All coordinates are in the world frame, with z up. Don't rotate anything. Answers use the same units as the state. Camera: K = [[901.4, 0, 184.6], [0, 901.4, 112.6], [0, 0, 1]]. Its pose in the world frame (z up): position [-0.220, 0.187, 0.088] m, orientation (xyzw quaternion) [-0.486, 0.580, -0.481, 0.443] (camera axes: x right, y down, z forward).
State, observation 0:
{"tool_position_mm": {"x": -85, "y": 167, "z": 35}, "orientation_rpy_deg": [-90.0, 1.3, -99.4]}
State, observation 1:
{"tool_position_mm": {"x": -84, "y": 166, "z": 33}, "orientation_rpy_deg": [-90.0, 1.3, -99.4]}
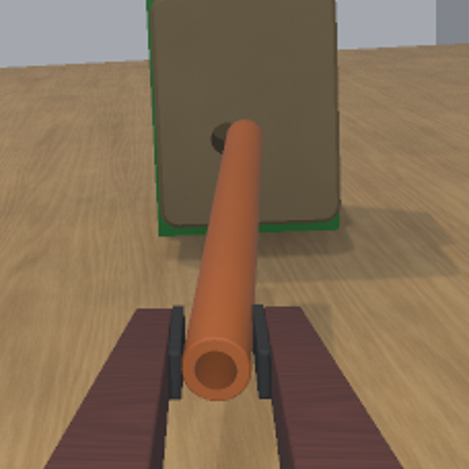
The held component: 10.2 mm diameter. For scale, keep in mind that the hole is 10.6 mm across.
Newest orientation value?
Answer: [-90.0, 1.3, -99.4]
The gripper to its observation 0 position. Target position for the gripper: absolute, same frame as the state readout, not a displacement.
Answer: {"x": -85, "y": 167, "z": 35}
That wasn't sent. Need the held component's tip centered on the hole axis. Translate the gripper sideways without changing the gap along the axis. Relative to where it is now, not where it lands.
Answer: {"x": 1, "y": 4, "z": -6}
